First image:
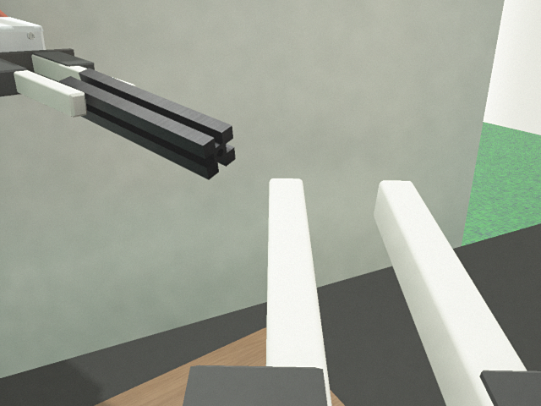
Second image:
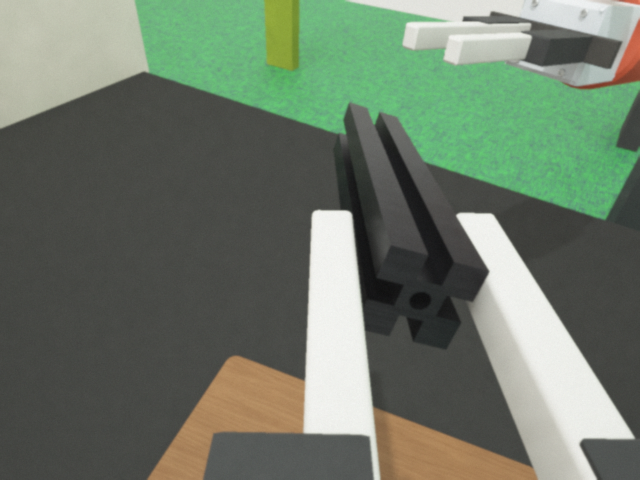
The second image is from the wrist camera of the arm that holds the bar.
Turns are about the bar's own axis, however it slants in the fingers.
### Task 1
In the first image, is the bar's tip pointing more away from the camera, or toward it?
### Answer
toward

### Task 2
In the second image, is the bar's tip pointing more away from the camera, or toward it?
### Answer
away

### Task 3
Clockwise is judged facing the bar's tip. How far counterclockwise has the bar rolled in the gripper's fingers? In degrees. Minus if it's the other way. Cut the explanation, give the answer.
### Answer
16
